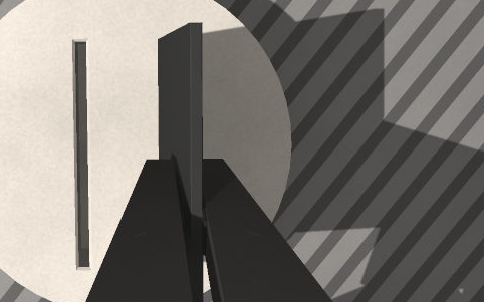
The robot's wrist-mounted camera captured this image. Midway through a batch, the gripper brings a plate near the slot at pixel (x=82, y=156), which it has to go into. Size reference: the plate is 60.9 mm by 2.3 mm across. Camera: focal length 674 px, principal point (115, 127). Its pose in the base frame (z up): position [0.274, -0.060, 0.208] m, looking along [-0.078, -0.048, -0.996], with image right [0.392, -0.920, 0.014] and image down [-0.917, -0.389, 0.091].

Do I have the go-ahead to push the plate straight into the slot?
No. Swing the plate's tail end 3 degrees left, pivoting on its leading end. Move the plate 21.1 mm left and 0.7 mm down in the image. Then push it straight in.

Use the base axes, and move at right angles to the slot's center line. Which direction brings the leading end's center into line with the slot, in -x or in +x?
-x

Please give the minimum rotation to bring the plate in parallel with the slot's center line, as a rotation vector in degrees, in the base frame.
[-2, -2, 0]

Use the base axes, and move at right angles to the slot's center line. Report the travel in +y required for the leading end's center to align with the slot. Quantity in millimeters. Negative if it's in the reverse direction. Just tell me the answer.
+19.1

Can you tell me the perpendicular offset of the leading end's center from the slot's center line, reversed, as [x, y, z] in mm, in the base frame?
[-8.9, 19.1, 0.0]
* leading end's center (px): (162, 157)
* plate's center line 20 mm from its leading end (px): (174, 167)
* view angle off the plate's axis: 10 degrees
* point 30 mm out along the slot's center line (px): (77, 174)
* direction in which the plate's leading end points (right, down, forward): [-0.06, -0.07, 1.00]

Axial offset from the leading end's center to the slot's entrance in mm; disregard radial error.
Can't tell exactly from nearly end-on: about 0 to 14 mm. A look from the side would help.
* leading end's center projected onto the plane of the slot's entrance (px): (160, 153)
